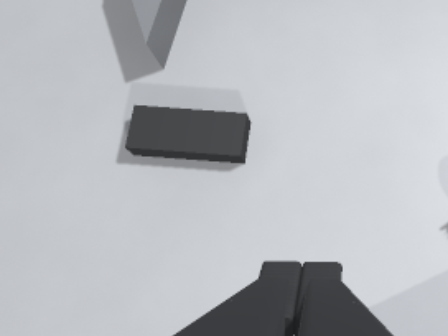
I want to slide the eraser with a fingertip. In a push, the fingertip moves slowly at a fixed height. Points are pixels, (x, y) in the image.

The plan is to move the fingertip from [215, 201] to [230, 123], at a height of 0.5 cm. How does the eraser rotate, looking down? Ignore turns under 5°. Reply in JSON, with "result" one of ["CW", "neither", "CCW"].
{"result": "CCW"}
